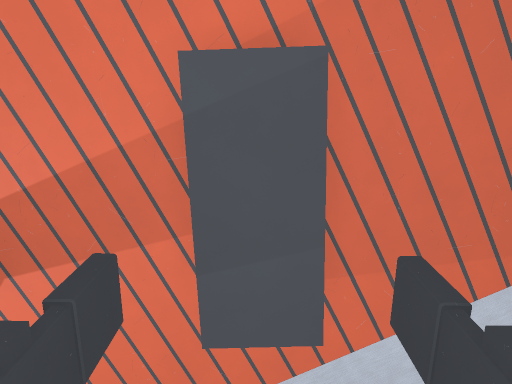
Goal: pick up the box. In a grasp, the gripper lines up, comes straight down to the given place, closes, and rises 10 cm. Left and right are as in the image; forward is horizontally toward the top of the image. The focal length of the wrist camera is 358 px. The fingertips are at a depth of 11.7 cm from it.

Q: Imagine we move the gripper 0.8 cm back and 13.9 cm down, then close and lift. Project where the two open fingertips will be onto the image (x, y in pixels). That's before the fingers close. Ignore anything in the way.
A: (195, 197) and (321, 198)

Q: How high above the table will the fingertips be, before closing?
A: 5.4 cm

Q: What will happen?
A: It's held firmly, and lifts cleanly.

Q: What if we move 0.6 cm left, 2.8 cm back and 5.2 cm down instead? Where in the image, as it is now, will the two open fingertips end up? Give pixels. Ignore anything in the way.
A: (153, 285) and (336, 286)

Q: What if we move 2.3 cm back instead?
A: (127, 349) and (386, 351)
